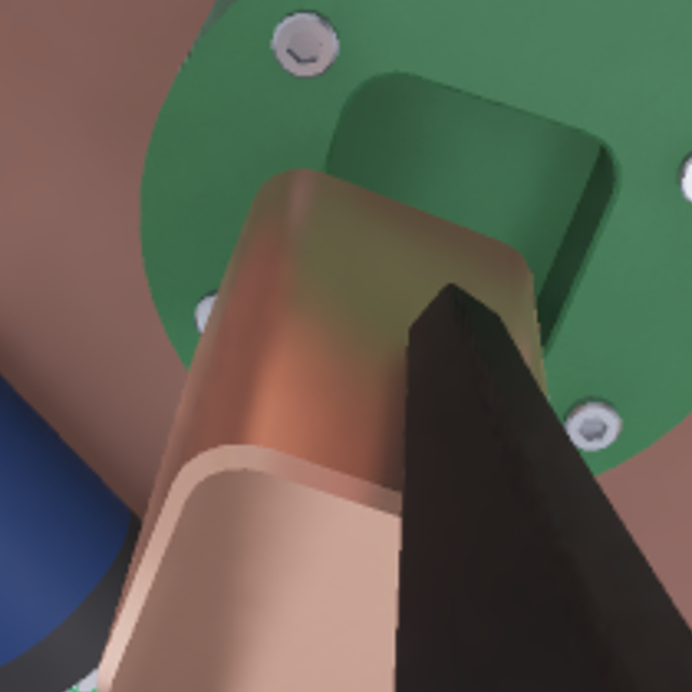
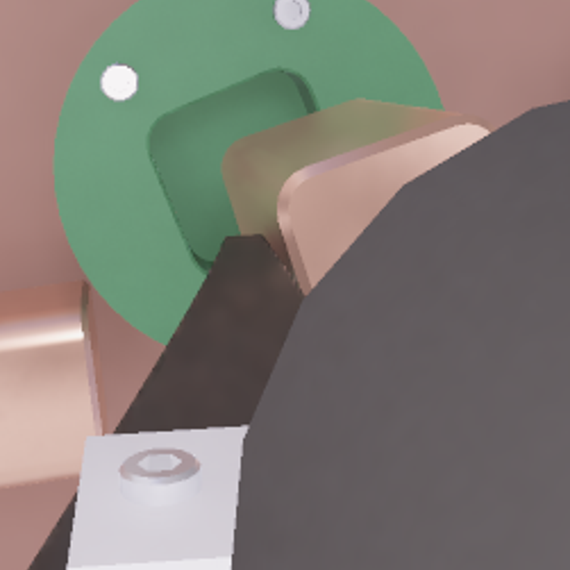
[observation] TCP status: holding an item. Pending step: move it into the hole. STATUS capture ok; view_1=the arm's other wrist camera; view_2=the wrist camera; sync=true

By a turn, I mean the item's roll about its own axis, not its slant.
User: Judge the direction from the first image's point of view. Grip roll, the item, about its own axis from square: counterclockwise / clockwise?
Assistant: counterclockwise
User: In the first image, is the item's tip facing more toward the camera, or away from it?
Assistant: away
